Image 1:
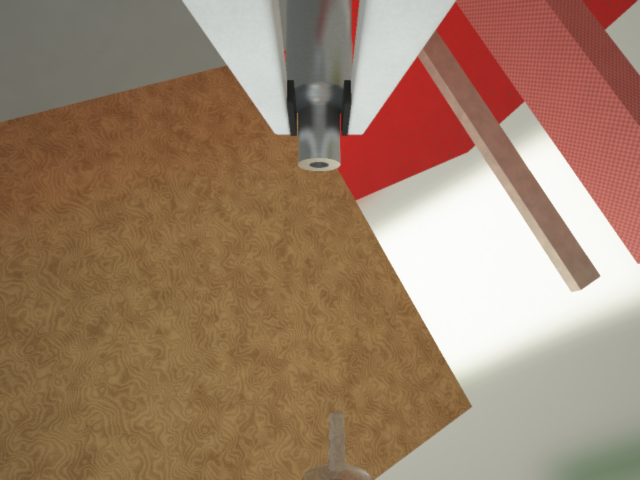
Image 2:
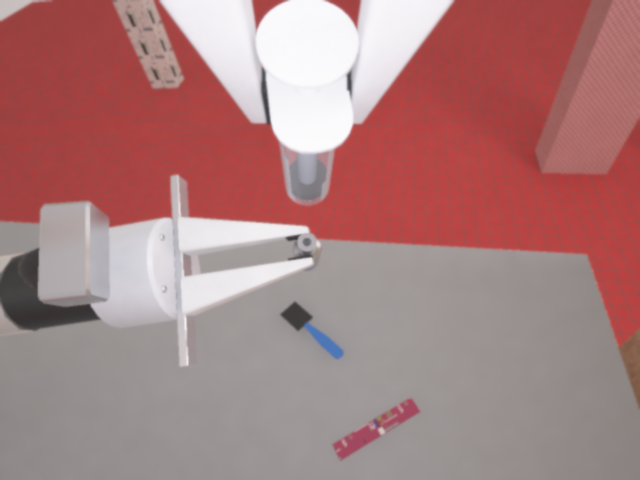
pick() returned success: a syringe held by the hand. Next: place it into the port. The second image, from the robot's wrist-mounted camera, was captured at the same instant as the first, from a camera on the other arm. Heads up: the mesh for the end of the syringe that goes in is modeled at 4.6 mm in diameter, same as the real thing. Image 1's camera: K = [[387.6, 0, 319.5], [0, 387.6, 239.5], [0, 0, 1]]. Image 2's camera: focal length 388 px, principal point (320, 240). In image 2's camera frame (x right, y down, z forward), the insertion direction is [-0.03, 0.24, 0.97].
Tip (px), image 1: (336, 411)
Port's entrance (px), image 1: (319, 164)
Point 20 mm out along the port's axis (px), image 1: (319, 234)
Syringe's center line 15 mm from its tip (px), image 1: (336, 471)
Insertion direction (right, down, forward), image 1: [0.00, -0.99, 0.11]
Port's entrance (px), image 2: (307, 242)
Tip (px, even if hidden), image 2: (307, 198)
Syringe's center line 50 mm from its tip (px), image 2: (307, 149)
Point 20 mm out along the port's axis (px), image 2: (307, 234)
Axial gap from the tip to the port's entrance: 68 mm
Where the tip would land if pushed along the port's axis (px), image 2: (307, 234)
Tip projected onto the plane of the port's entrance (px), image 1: (335, 165)
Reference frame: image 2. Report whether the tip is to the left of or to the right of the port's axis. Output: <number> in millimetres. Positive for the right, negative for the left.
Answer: 0
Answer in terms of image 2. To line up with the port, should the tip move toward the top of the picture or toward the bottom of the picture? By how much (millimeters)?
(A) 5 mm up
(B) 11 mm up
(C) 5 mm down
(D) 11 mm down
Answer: C
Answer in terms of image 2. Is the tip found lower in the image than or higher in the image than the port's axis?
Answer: Higher
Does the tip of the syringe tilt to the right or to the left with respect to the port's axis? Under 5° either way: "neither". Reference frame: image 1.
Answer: neither
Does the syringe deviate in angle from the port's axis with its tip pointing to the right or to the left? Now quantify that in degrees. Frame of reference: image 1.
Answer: 0°
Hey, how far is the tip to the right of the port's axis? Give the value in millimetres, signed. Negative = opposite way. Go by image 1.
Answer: +5
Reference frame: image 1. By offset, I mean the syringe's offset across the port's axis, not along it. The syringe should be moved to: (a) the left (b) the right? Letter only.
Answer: a
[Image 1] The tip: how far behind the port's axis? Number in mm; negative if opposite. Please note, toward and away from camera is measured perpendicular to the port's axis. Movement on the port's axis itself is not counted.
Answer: +1
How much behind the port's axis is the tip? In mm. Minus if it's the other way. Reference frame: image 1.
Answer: +1
